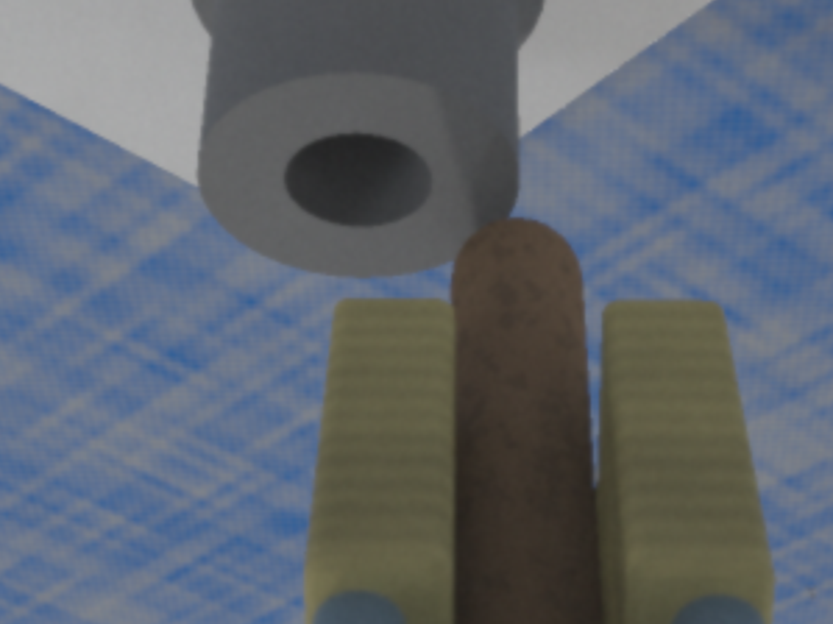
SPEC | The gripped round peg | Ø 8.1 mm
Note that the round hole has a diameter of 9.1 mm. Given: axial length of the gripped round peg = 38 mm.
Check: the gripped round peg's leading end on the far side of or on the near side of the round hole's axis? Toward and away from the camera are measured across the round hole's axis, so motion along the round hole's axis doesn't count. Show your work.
Tip at x=515, y=231, round hole at x=358, y=181
Gap along the axis ≈ 0.2 mm
Pushed straight in, it lands at x=514, y=229
Its miss has a component of 46.4 px to the far side
Scale that way ≈ 10.1 px/mm
Offset = 46.4 / 10.1 = 4.6 mm
Answer: far side
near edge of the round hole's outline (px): x=356, y=132
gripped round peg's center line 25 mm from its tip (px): x=527, y=596
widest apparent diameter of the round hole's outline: 148 px
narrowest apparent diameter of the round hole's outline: 94 px
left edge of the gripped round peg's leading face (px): x=485, y=231
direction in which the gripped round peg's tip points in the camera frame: [0.01, -0.74, 0.67]
